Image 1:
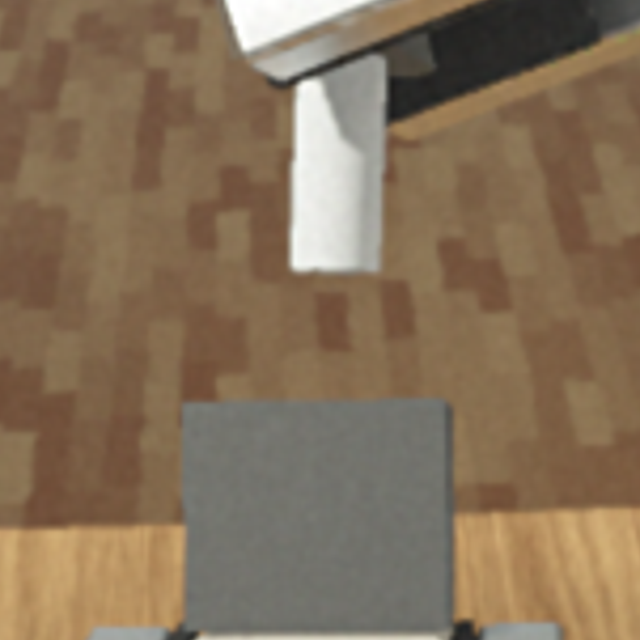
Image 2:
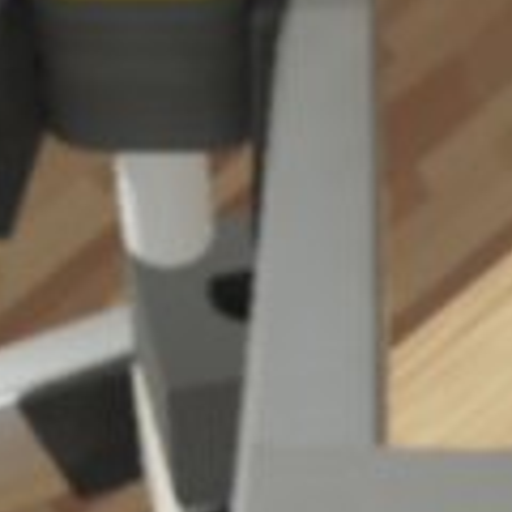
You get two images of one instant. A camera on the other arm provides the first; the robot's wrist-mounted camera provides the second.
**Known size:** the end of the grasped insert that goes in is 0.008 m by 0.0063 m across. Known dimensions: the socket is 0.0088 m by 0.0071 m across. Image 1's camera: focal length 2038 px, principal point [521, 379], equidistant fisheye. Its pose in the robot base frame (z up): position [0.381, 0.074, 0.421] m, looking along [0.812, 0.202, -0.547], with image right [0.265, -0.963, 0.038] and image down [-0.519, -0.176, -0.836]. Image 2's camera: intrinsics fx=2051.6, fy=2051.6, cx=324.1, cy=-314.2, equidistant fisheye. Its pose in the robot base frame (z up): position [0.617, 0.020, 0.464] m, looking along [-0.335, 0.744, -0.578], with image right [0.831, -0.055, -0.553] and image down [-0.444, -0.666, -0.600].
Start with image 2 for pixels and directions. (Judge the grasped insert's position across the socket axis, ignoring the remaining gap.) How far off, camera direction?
3 mm too close to the camera.
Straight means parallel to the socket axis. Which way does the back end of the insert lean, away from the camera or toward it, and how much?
Toward the camera, 2 degrees.
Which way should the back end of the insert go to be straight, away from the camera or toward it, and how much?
Away from the camera, 2 degrees.
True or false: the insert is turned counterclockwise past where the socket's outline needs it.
False
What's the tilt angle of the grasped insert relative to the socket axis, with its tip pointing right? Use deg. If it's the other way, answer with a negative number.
2
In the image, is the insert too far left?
Yes
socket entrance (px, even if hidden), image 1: [325, 405]
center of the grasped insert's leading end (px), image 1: [332, 271]
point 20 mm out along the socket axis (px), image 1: [323, 179]
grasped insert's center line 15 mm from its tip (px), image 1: [337, 94]
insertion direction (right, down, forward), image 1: [0.01, 1.00, -0.05]
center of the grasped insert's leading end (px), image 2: [169, 235]
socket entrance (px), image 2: [252, 289]
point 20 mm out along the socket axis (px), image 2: [248, 141]
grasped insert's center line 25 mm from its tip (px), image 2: [149, 40]
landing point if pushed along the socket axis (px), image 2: [175, 313]
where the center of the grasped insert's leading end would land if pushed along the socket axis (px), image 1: [333, 401]
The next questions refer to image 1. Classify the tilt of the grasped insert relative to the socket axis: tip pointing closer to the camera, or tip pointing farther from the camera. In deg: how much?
farther, 2°
